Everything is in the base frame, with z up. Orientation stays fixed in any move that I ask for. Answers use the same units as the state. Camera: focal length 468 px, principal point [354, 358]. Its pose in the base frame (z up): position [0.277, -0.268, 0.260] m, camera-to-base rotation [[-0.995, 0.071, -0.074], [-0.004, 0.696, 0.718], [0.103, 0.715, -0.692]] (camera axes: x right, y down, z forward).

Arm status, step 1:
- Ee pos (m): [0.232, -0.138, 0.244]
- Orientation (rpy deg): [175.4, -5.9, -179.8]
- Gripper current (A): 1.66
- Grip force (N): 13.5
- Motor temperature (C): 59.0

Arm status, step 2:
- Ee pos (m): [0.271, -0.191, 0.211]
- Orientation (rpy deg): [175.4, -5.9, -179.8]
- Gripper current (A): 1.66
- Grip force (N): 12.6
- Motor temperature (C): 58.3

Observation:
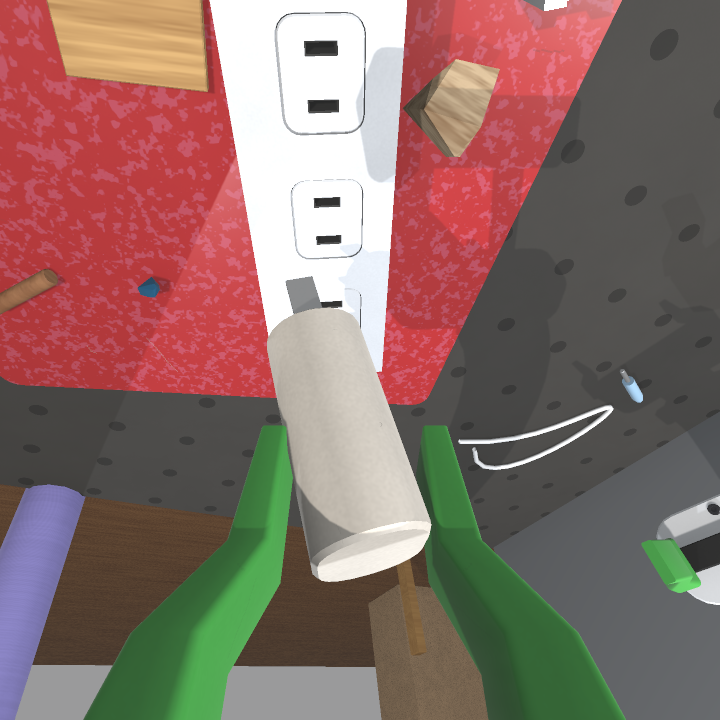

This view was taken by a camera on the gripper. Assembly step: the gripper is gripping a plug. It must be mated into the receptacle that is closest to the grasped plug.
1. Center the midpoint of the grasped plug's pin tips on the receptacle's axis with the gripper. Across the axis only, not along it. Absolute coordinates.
[0.262, -0.189, 0.211]
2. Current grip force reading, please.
12.6 N
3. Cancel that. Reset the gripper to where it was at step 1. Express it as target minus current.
[-0.039, 0.053, 0.033]
